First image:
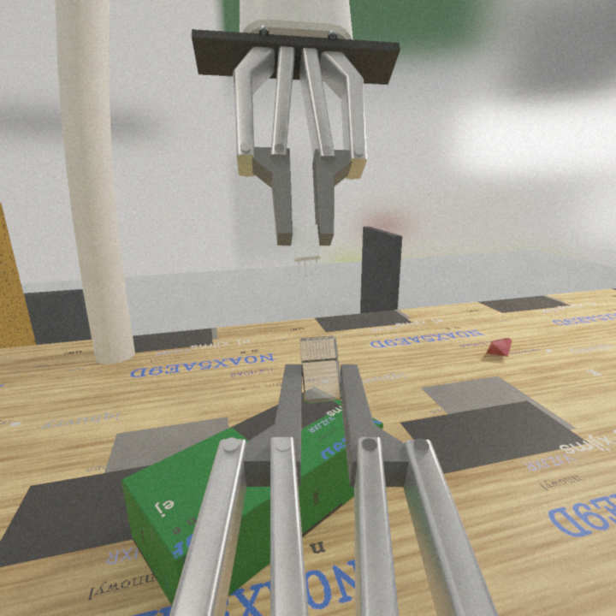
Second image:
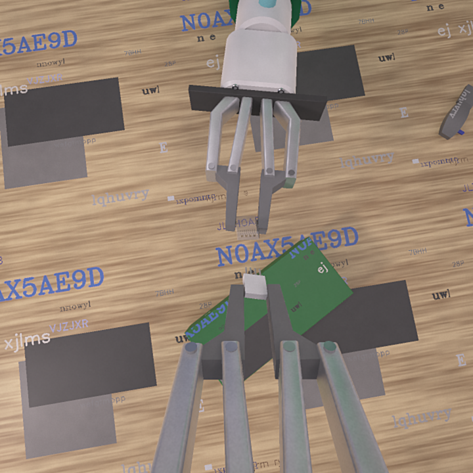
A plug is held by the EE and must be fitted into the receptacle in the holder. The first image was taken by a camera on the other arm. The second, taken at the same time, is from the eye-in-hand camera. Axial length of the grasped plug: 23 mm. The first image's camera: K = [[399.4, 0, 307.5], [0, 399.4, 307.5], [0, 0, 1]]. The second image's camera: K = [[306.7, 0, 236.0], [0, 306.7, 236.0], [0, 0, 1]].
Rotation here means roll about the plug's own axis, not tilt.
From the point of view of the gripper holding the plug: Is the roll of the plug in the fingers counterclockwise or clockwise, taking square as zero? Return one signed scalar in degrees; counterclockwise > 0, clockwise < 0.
-11
